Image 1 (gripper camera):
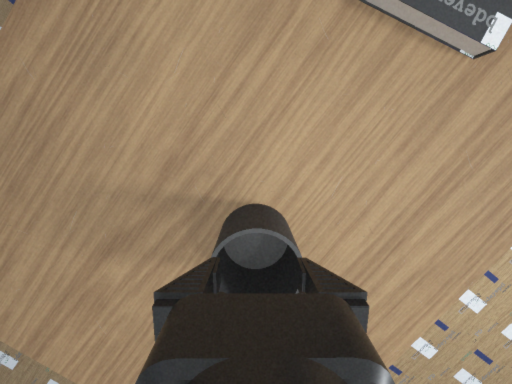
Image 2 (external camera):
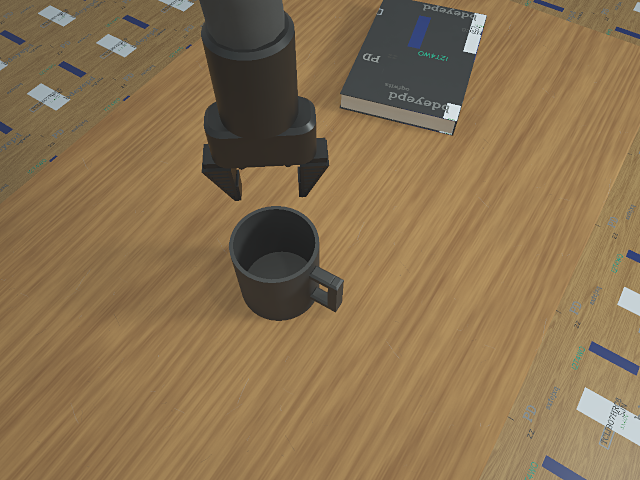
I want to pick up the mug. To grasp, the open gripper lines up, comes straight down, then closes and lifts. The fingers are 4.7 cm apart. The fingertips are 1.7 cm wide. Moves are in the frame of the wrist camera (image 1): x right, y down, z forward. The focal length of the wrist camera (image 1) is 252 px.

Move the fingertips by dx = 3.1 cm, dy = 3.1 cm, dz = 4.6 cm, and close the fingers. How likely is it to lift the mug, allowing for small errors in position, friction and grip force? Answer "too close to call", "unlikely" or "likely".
too close to call

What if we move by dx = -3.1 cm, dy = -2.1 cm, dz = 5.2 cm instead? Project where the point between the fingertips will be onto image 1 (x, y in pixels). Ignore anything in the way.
(220, 225)

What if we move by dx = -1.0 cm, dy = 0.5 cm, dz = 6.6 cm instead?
(246, 252)

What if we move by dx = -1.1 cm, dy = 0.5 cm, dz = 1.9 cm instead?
(242, 269)

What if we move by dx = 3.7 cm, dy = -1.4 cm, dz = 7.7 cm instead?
(297, 229)
